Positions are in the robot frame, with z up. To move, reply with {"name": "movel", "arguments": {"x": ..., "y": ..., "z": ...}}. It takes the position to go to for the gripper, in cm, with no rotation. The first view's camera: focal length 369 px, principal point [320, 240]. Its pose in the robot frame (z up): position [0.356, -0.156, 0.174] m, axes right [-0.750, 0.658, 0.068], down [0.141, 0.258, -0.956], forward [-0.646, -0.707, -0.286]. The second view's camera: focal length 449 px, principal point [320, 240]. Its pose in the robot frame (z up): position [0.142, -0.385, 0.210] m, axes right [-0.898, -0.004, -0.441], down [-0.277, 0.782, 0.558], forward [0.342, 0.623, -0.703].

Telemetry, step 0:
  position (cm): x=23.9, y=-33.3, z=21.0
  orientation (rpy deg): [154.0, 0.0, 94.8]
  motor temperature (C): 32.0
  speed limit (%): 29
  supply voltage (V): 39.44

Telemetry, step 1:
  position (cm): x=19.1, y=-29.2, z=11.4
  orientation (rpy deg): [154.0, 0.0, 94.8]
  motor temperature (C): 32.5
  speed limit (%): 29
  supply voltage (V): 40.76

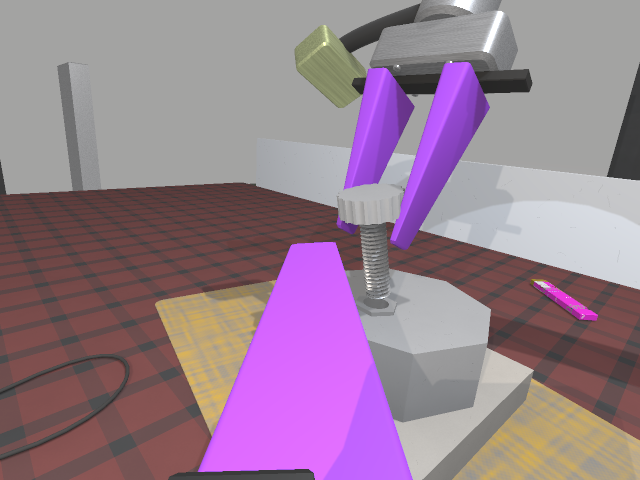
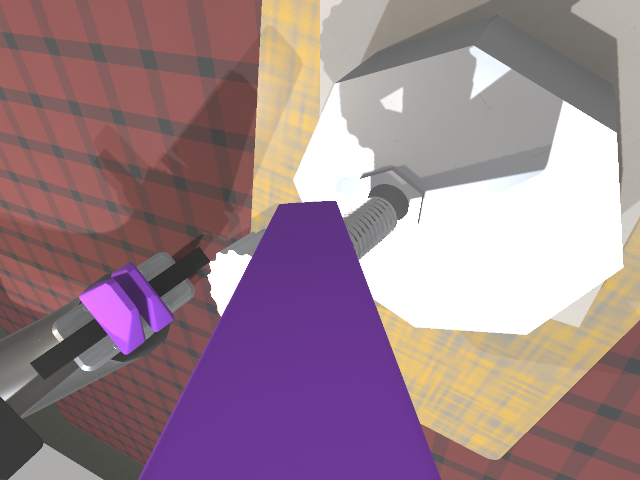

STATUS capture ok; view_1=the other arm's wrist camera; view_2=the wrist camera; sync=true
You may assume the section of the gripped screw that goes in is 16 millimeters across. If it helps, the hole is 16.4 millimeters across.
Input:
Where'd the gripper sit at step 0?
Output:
x=23.9, y=-33.3, z=21.0
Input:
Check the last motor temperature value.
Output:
32.5 C
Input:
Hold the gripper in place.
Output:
{"name": "movel", "arguments": {"x": 19.1, "y": -29.2, "z": 11.4}}
